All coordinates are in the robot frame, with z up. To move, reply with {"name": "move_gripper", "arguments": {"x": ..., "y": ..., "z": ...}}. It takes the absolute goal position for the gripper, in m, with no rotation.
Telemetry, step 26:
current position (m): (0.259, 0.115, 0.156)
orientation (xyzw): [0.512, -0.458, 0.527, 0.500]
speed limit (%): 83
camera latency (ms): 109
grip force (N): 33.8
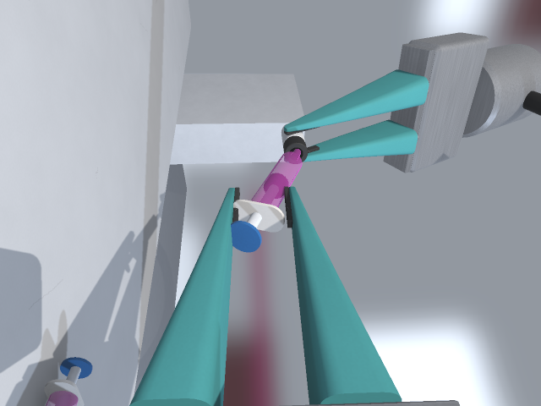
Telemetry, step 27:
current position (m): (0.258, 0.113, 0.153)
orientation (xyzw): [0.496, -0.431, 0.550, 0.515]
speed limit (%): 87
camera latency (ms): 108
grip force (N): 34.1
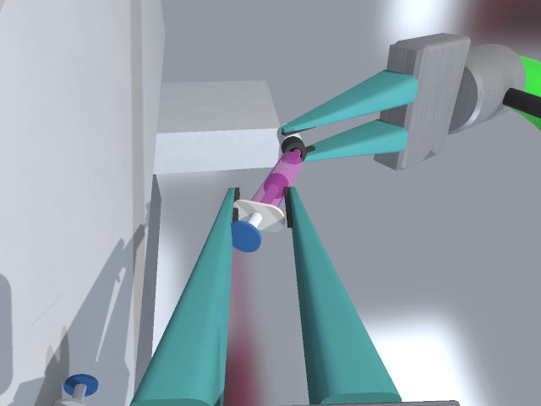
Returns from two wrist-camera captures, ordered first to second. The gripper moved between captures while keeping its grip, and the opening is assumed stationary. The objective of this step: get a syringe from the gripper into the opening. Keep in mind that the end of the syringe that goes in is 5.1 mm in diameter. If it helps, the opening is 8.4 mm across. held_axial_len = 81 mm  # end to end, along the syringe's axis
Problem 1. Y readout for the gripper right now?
0.113
